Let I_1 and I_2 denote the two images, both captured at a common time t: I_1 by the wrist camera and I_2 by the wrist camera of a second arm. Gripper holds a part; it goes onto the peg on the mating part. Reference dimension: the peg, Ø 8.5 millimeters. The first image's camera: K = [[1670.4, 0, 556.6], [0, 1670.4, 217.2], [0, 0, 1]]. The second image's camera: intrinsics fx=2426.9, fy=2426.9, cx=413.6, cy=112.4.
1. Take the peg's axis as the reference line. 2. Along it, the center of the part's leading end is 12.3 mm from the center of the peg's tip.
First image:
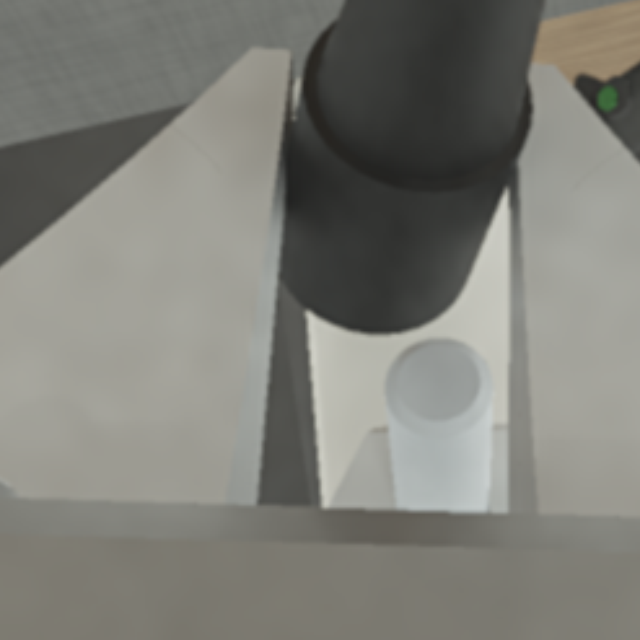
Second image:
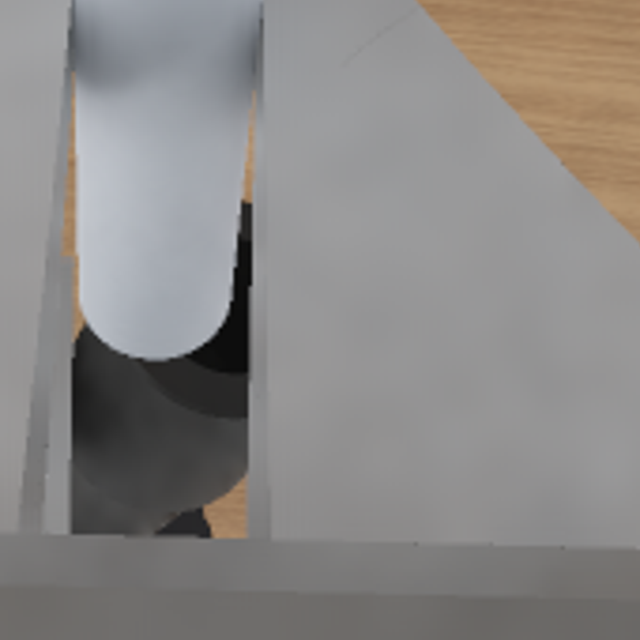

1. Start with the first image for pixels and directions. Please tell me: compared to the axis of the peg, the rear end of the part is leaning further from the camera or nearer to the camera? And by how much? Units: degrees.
further, 2 degrees

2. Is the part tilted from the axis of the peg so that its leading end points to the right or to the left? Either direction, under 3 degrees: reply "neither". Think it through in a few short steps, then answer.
Leading end at (372, 246)
20 mm back along its center line: (420, 88)
If it were straight, that would be at (357, 98)
The difference has a component of 64.1 px to the right
At about 16.06 px/mm, that's 64.1 / 16.06 = 4.0 mm
Its rear end leans asin(4.0 / 20) = 12° that way, so its leading end points to the left
Answer: left

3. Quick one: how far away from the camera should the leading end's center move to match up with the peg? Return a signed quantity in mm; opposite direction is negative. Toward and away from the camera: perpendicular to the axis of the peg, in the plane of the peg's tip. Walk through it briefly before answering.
The first image: leading end at (372, 246), peg at (438, 382)
The second image: leading end at (229, 304), peg at (155, 297)
Let g be the gap along the axis, d the offset away from the first image's camera, and s the offset to the right in the first image
s ≈ -4.3 mm
In the first image it looks 10.0 mm out along the axis: 0.39 g + 0.92 d + 0.04 s = 10.0
In the second image it looks 0.3 mm out along the axis: 0.43 g - 0.9 d - 0.05 s = 0.3
Solving: g = 12.4 mm, d = 5.8 mm
Answer: -5.8

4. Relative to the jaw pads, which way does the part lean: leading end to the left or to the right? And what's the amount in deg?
left, 8 degrees

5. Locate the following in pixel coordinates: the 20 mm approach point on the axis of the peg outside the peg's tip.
(435, 266)

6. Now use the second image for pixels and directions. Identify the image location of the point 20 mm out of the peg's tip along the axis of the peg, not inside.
(149, 432)

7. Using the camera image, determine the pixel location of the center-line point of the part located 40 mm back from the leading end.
(102, 499)

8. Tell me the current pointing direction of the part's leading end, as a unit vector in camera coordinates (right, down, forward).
[0.31, -0.44, -0.85]

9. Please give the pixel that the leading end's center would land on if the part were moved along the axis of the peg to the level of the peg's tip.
(238, 212)

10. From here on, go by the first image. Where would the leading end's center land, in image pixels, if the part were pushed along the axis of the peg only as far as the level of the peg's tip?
(379, 318)

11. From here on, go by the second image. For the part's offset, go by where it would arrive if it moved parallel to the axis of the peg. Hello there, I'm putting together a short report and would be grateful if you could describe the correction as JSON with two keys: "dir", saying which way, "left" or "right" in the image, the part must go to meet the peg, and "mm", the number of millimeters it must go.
{"dir": "left", "mm": 4.4}

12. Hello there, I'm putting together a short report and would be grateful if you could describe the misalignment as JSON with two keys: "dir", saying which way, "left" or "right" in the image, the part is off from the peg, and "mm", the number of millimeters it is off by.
{"dir": "right", "mm": 4.4}
